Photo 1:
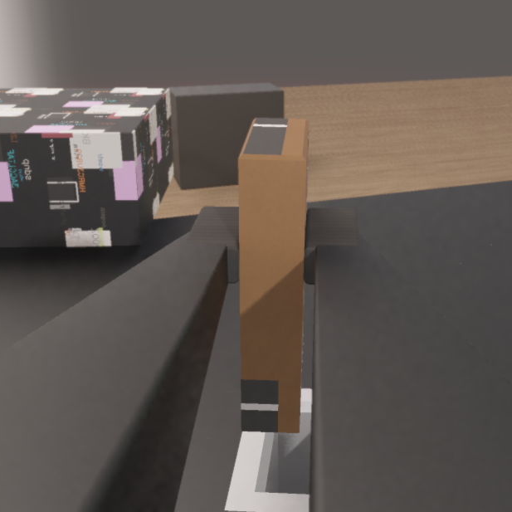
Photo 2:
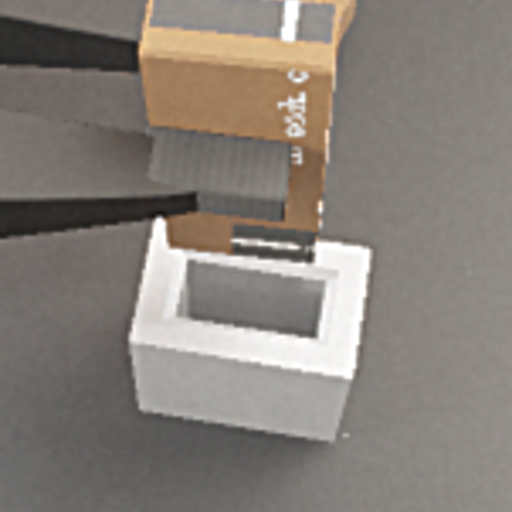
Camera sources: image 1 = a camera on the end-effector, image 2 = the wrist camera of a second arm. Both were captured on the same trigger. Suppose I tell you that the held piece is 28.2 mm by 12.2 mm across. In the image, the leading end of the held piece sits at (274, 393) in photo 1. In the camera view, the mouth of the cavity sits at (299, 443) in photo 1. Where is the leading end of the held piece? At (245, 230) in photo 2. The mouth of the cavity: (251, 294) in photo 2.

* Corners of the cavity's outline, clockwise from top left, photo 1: (277, 404), (328, 406), (325, 488), (264, 485)
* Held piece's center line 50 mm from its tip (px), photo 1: (276, 189)
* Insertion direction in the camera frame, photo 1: [-0.01, 0.95, 0.31]
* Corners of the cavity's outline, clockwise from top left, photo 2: (186, 254), (328, 276), (319, 336), (174, 312)
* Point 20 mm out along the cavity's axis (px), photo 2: (255, 247)
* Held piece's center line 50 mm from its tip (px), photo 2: (241, 74)
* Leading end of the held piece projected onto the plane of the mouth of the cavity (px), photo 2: (243, 268)
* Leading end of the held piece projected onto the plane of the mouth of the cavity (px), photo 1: (275, 449)
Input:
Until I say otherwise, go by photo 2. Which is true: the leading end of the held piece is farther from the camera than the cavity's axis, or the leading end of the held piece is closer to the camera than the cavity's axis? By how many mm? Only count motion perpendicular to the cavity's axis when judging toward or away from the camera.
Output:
Farther, 5.8 mm
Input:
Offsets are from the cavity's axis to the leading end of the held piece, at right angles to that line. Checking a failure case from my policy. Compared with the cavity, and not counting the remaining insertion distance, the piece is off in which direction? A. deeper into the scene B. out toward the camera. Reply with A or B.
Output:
A
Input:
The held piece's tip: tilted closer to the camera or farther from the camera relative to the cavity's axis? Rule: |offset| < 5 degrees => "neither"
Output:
neither
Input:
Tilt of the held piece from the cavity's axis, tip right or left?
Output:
Right
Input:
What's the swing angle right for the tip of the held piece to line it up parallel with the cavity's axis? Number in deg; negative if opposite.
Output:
-2
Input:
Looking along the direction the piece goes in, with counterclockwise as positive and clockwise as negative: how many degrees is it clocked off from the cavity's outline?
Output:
2°
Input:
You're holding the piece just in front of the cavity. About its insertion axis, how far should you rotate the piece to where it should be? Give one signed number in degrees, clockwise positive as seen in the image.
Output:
+2°
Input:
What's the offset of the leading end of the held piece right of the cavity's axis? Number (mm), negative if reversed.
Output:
-2.2
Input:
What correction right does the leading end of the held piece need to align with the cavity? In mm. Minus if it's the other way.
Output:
2.2
